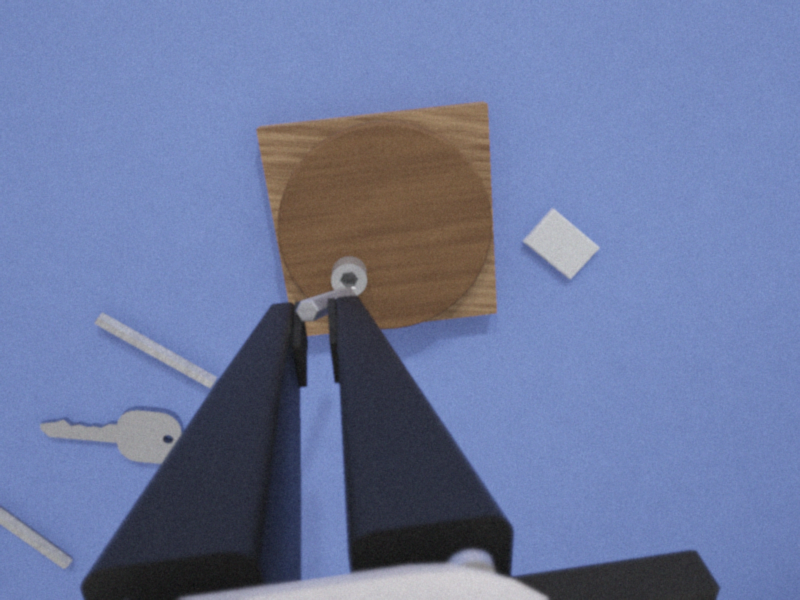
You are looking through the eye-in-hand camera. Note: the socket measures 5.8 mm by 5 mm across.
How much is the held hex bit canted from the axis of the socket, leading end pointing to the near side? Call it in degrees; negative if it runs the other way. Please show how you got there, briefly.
Leading end at (347, 295)
30 mm back along its center line: (323, 304)
If it were straight, that would be at (345, 342)
The difference has a component of 33.8 px to the near side
At about 3.72 px/mm, that's 33.8 / 3.72 = 9.1 mm
Its tail end leans asin(9.1 / 30) = 18° that way, so its leading end points to the far side
=> -18
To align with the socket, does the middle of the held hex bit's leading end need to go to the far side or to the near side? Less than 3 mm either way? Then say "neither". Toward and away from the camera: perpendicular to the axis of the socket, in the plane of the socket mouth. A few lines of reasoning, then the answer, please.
Leading end at (347, 295), socket at (349, 280)
Gap along the axis ≈ 17.0 mm
Pushed straight in, it lands at (348, 274)
Its miss has a component of 6.3 px to the near side
Scale that way ≈ 2.95 px/mm
Offset = 6.3 / 2.95 = 2.1 mm
=> neither
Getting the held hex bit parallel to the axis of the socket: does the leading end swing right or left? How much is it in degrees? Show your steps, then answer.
Leading end at (347, 295)
30 mm back along its center line: (323, 304)
If it were straight, that would be at (345, 342)
The difference has a component of 23.2 px left
At about 4.14 px/mm, that's 23.2 / 4.14 = 5.6 mm
Its tail end leans asin(5.6 / 30) = 11° that way, so its leading end points right
=> 11° left
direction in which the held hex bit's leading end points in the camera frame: [0.10, -0.07, 0.99]
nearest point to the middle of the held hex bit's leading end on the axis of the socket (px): (348, 301)
